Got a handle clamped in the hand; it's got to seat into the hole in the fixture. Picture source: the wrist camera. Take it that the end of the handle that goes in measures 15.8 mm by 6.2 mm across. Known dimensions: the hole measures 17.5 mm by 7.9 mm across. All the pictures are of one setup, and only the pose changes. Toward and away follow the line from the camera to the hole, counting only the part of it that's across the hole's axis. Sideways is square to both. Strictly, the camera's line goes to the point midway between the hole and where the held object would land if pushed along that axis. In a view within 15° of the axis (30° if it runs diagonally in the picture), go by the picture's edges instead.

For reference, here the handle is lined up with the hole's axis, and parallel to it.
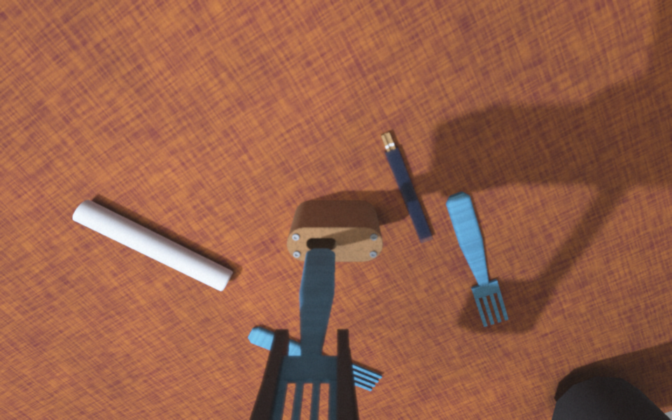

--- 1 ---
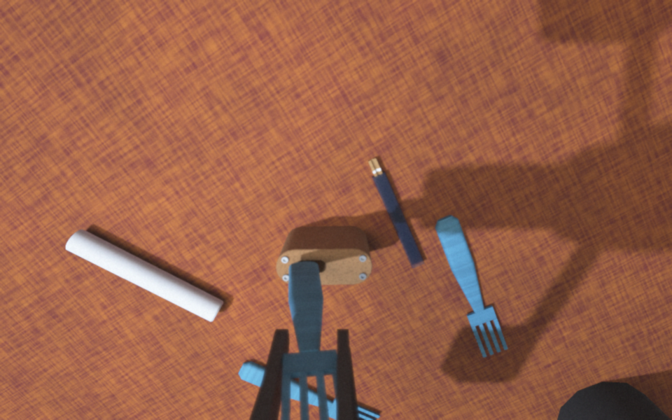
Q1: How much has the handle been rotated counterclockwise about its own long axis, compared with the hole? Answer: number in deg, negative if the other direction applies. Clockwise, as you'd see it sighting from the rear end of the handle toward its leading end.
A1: -1
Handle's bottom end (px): (303, 264)
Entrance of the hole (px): (310, 266)
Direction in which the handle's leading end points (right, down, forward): [-0.13, -0.27, 0.95]

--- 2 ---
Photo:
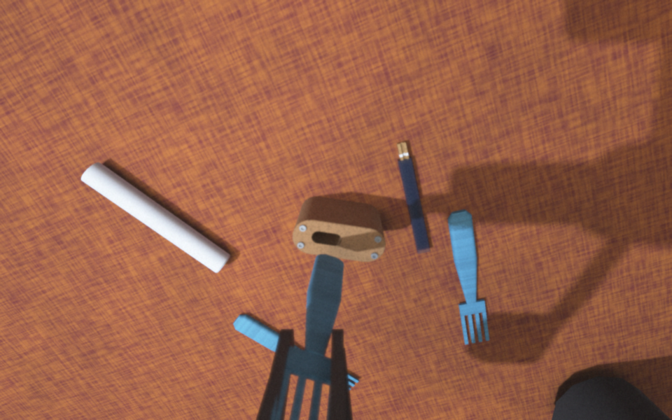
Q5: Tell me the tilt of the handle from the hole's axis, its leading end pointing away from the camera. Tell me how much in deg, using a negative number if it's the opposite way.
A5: 2
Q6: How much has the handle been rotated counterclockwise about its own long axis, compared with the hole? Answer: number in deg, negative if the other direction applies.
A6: -9
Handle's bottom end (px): (330, 258)
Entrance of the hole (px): (326, 238)
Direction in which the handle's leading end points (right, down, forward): [0.05, -0.33, 0.94]

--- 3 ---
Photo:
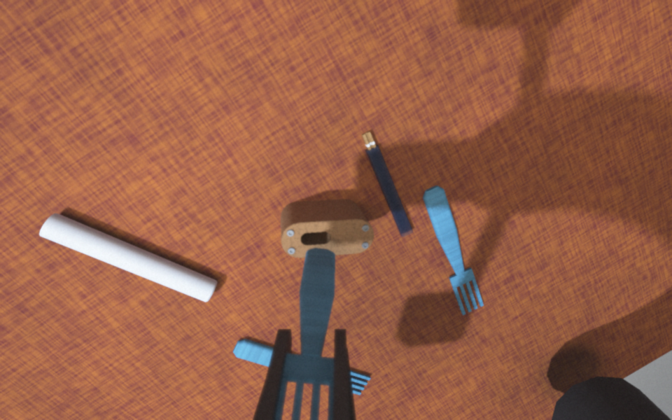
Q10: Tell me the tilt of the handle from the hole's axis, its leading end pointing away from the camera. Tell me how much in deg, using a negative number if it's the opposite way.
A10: -3
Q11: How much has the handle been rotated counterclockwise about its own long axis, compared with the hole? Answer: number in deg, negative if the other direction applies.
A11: -7
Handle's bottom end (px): (321, 251)
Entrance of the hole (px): (315, 238)
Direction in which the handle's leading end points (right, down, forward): [0.00, -0.40, 0.92]

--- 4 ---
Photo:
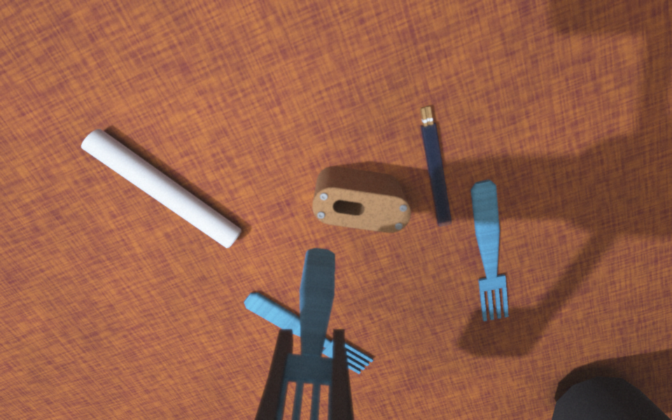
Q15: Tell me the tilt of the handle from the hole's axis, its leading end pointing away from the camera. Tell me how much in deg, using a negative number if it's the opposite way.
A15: 0
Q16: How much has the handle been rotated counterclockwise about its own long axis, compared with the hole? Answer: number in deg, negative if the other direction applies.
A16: 1
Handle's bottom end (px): (321, 251)
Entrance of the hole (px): (348, 207)
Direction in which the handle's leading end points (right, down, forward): [0.00, -0.40, 0.92]

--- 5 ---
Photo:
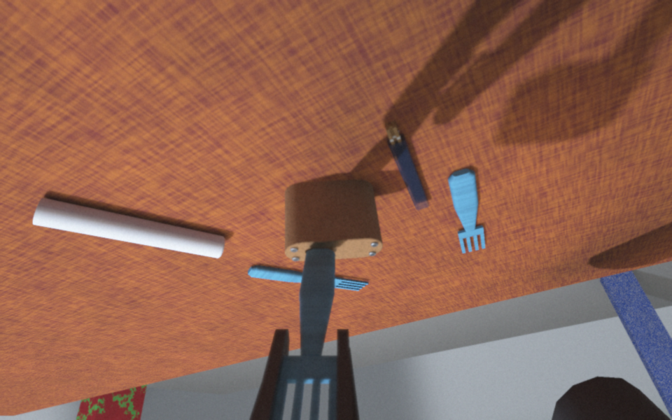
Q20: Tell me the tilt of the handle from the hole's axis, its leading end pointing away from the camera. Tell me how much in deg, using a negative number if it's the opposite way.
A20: 33
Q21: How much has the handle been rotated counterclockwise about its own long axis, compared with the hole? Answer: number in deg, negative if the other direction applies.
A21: 0
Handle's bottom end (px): (320, 251)
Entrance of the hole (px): (320, 251)
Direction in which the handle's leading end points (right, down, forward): [0.00, -0.40, 0.92]

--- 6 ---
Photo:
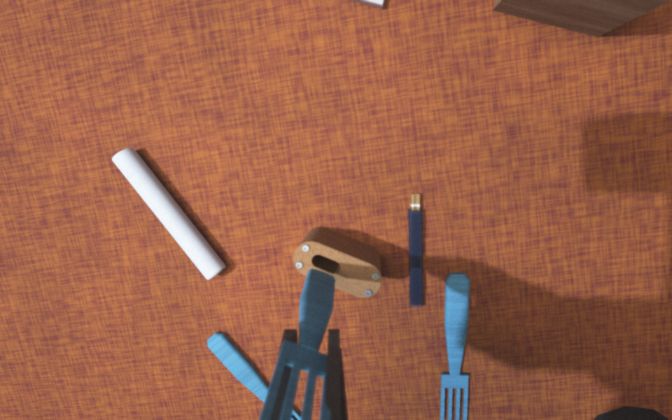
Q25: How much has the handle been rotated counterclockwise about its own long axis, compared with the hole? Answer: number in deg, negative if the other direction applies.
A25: 0
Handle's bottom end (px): (321, 274)
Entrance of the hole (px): (325, 264)
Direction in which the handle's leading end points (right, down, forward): [0.01, -0.18, 0.98]

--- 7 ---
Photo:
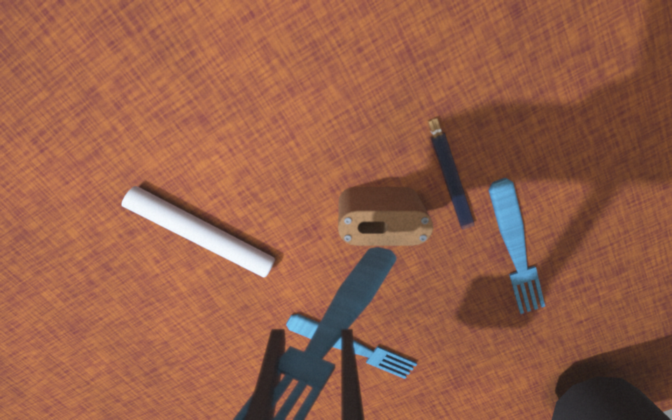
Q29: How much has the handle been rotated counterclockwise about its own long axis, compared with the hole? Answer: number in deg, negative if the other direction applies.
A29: 0
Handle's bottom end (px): (384, 251)
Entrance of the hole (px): (372, 227)
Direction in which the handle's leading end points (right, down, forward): [0.44, -0.41, 0.80]
